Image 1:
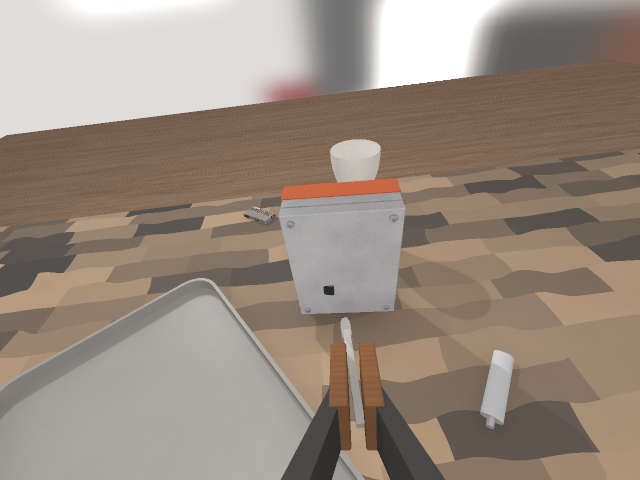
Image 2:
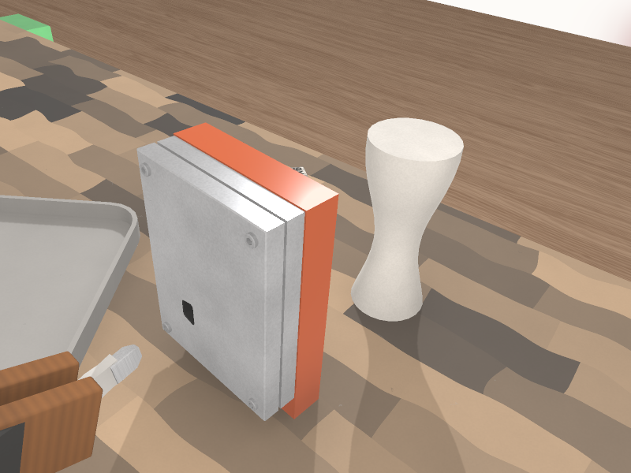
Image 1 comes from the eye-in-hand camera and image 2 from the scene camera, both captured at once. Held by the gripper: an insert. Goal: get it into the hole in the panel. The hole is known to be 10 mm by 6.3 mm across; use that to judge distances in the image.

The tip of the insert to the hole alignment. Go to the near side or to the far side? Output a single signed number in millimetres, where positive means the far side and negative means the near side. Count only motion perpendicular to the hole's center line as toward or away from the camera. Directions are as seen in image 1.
6.9
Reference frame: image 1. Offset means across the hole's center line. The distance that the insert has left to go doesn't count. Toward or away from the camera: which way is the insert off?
Toward the camera
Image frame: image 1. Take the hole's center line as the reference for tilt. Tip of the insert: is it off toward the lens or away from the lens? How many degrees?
Toward the lens, 7°
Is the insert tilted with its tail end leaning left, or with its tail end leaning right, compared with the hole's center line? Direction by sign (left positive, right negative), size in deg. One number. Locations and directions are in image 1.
-6
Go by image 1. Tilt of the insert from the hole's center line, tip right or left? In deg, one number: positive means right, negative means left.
-6
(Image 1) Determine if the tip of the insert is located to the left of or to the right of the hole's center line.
right
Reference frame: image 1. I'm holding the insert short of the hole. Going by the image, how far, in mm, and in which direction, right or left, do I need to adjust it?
8.9 mm, left
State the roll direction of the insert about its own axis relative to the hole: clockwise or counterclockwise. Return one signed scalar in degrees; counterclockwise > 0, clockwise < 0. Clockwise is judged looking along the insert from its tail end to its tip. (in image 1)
0
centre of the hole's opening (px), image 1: [328, 290]
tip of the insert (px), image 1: [344, 319]
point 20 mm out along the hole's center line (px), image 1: [328, 316]
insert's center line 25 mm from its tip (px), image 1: [351, 365]
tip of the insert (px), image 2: [137, 349]
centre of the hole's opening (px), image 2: [188, 311]
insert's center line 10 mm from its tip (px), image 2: [113, 369]
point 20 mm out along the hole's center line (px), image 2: [142, 338]
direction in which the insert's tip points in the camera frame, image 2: [0.61, -0.54, 0.58]
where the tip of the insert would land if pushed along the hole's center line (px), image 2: [202, 311]
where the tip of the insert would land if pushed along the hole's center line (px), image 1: [342, 283]
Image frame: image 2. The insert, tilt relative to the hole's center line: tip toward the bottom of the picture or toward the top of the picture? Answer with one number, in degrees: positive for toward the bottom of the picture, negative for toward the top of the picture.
-9
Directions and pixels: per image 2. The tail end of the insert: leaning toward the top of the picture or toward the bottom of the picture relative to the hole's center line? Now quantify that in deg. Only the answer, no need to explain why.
9 degrees down
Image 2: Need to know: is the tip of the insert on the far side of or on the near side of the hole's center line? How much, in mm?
10.9 mm to the near side
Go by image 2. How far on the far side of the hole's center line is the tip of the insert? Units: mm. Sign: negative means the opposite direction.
-10.9
